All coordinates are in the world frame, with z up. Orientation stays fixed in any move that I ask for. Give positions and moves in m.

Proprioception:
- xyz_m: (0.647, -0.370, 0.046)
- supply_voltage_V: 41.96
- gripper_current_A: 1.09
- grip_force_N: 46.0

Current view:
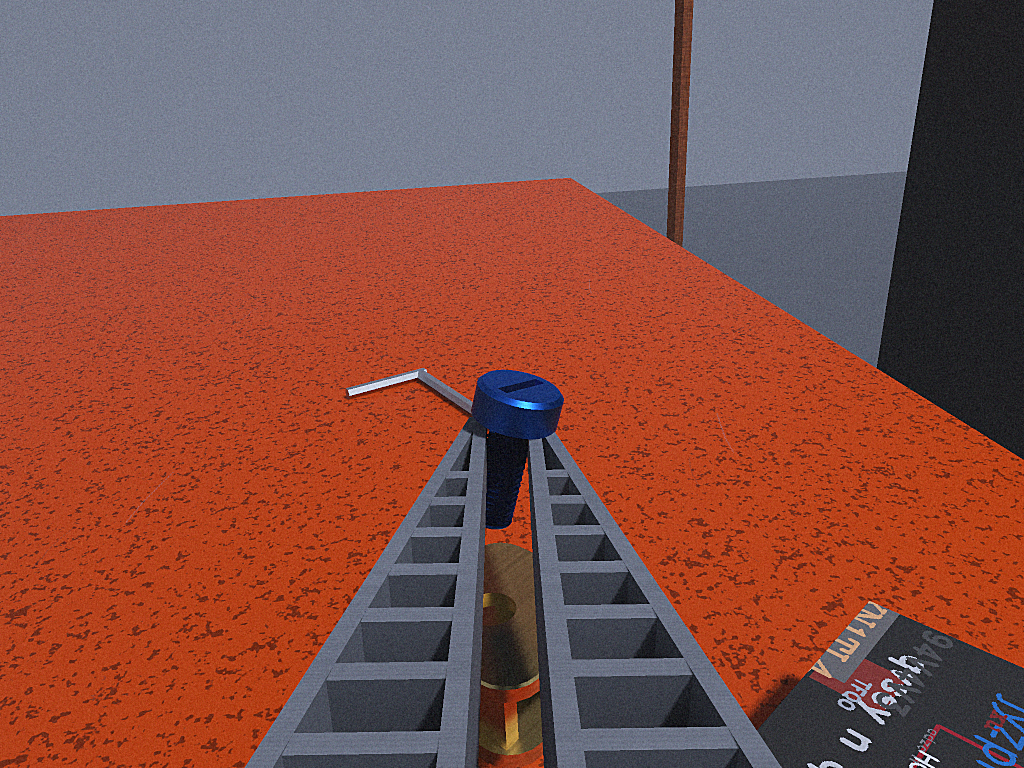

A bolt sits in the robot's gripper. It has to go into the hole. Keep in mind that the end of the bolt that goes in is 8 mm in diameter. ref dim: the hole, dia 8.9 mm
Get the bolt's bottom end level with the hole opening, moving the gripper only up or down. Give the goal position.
(0.647, -0.370, 0.033)
